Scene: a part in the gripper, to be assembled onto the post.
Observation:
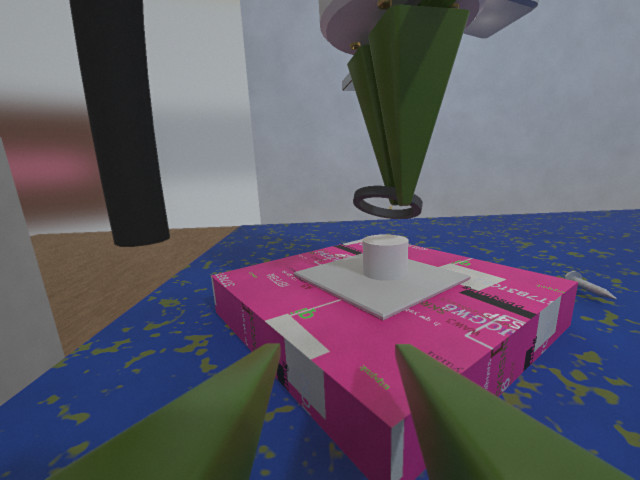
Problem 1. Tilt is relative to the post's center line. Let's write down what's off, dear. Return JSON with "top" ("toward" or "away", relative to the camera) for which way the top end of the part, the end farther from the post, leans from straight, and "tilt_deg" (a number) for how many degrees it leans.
{"top": "away", "tilt_deg": 28}

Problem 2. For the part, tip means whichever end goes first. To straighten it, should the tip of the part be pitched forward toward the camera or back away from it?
The tip should be pitched back away from the camera.

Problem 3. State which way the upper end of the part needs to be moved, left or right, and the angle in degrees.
Left, 9 degrees

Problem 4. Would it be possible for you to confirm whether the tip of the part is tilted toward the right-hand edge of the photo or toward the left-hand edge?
It is tilted toward the left-hand edge.
